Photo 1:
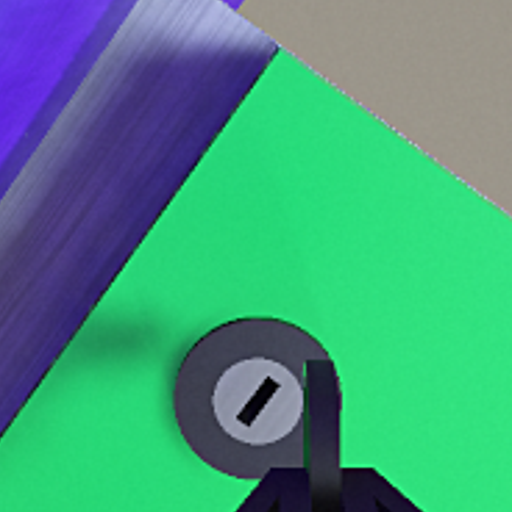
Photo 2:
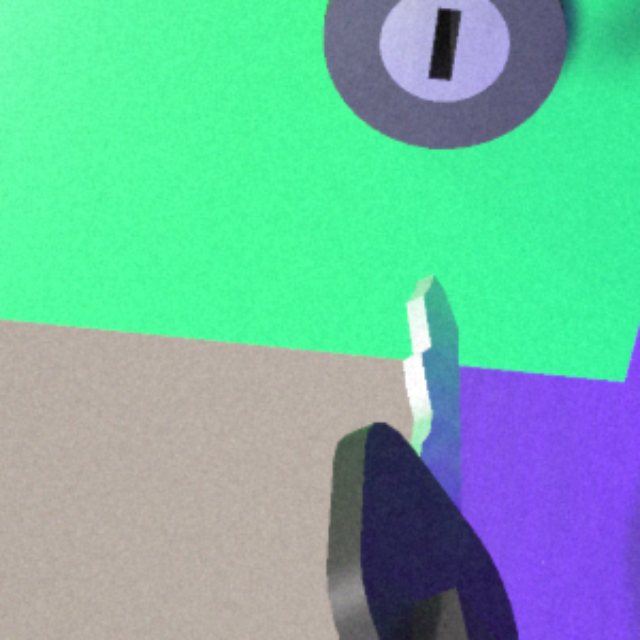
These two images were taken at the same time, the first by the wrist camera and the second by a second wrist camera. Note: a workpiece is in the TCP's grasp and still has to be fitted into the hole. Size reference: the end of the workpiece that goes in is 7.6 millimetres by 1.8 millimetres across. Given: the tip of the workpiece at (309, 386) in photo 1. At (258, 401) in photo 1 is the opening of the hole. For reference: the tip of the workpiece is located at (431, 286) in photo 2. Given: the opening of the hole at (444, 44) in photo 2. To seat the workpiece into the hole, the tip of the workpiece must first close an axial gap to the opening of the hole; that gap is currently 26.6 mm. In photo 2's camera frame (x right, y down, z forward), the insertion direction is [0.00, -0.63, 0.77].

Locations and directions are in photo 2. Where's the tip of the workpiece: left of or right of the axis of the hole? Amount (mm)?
1.5 mm left

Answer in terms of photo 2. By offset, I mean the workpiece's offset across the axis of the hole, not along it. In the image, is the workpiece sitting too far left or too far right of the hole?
Left

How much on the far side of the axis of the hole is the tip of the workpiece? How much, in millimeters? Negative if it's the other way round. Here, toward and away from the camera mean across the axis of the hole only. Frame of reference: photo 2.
12.0

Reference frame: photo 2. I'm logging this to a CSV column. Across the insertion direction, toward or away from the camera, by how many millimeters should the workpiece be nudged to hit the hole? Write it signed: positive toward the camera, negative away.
12.0

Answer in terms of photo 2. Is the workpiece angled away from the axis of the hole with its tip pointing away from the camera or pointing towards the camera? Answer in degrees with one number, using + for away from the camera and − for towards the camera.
0

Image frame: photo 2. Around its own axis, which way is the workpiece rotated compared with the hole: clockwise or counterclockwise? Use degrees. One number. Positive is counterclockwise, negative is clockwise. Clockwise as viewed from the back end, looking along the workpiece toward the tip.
36

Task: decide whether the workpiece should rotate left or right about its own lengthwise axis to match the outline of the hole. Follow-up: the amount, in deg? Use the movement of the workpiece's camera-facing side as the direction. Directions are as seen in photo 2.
36 degrees right

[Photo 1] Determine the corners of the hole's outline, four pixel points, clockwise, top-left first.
(267, 375), (280, 385), (248, 427), (235, 418)

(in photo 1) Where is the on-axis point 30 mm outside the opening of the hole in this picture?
(255, 465)

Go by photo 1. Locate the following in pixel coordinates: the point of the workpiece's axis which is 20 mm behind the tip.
(313, 431)

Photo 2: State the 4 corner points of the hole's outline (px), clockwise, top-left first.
(438, 7), (462, 10), (451, 80), (427, 78)

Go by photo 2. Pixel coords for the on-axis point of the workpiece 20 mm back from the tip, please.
(431, 418)

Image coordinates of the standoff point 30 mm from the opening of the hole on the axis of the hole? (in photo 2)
(446, 201)

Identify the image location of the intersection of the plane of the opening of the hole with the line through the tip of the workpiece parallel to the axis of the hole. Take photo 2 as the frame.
(431, 143)

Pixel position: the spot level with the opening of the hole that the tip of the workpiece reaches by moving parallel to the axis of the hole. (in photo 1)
(304, 338)
